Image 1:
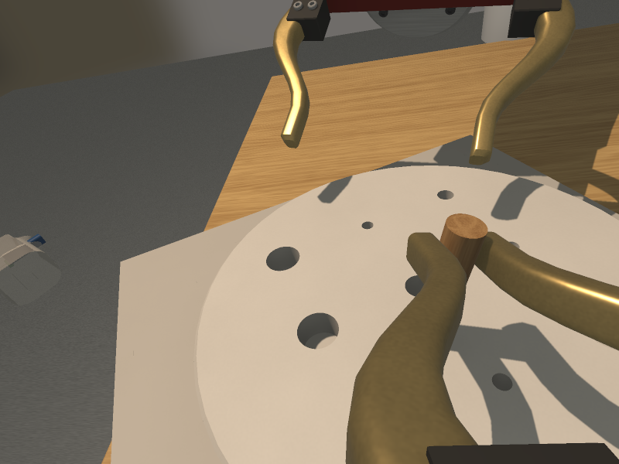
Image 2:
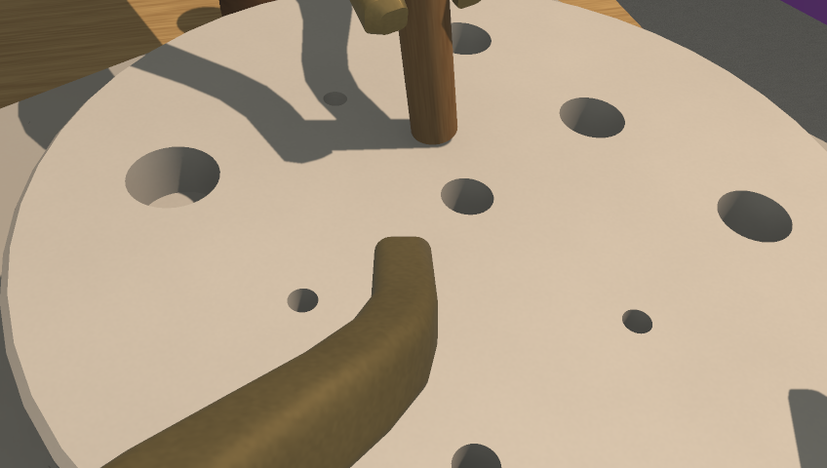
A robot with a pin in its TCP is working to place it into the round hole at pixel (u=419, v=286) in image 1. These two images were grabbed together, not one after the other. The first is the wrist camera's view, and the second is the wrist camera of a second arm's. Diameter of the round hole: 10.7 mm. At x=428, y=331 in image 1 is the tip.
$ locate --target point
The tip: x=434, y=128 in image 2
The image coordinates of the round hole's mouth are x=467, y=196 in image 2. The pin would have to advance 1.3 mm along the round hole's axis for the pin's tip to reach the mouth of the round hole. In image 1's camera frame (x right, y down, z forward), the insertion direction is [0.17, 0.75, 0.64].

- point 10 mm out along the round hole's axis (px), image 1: x=420, y=267
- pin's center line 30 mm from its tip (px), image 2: x=423, y=9
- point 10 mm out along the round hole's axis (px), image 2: x=473, y=157
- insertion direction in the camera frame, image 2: [-0.07, 0.69, 0.72]
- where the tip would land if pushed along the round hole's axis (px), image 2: x=433, y=133
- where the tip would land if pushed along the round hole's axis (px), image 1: x=428, y=333
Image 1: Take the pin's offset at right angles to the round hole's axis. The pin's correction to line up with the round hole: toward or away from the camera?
Away
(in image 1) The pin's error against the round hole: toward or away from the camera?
Toward
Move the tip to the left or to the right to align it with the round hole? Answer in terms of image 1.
left
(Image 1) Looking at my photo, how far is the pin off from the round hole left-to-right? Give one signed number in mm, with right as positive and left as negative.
+4 mm
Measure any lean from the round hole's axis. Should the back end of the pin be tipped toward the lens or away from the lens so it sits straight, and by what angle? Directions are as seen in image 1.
Toward the lens, 3°
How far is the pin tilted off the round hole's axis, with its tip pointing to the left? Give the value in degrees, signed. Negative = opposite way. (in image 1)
10
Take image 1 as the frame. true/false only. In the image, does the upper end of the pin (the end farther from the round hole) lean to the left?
false
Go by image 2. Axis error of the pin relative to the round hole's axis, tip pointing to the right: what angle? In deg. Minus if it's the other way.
8
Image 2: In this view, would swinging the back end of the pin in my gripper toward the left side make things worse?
Yes
